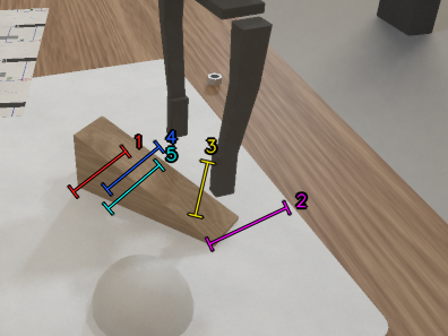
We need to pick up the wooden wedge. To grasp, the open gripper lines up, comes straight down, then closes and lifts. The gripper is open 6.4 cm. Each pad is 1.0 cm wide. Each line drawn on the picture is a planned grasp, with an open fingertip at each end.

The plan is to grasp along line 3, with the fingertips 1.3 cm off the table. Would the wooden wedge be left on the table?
Yes
